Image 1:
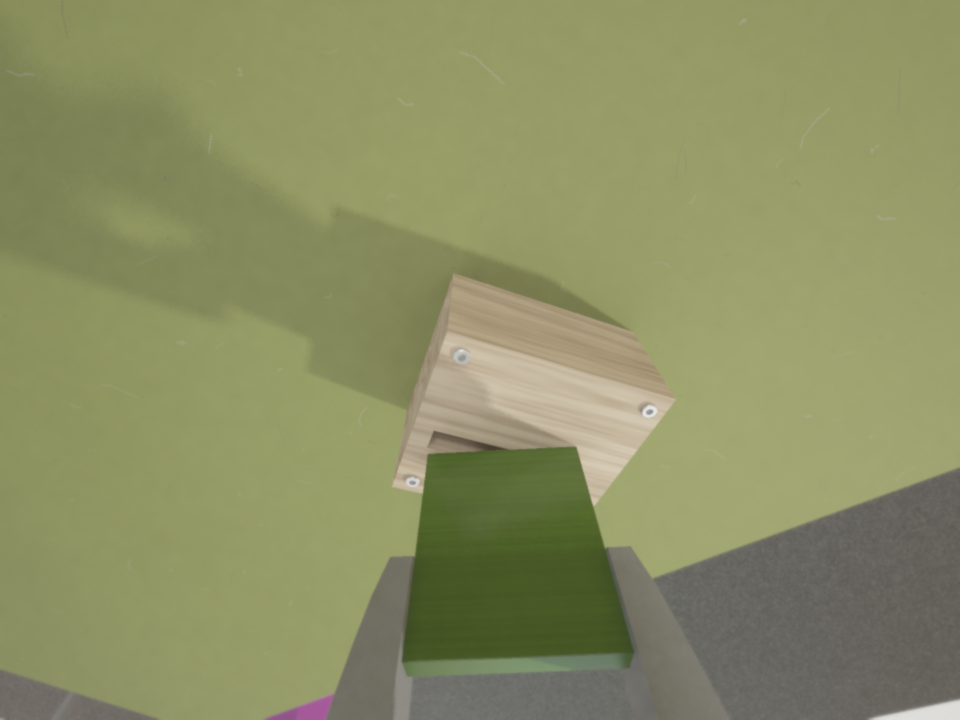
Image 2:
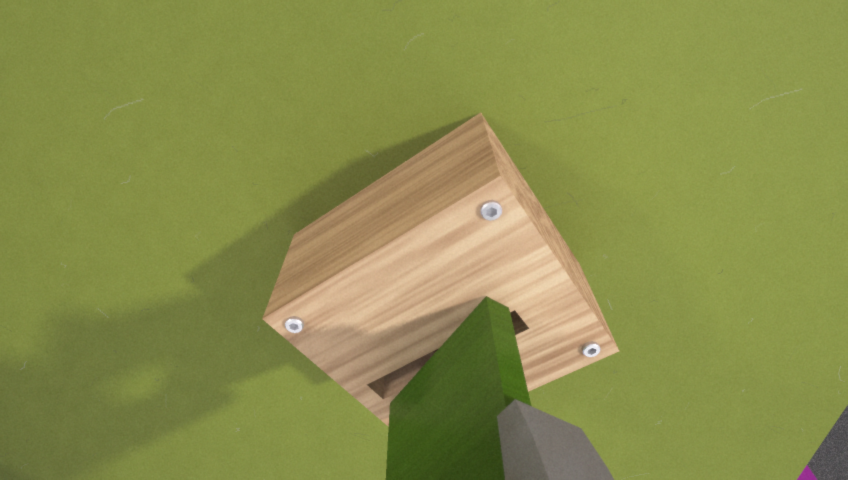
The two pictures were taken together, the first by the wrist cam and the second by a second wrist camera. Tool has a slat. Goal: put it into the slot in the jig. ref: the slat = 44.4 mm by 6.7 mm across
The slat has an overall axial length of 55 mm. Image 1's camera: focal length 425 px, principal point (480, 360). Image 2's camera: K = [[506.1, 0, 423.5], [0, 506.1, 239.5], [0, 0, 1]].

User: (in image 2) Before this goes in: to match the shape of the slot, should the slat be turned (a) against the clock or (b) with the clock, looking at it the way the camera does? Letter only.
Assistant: b
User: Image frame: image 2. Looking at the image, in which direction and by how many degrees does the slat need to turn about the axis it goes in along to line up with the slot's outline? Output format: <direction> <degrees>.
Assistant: clockwise 23
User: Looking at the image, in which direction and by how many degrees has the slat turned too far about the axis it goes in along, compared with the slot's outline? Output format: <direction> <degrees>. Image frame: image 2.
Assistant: counterclockwise 23
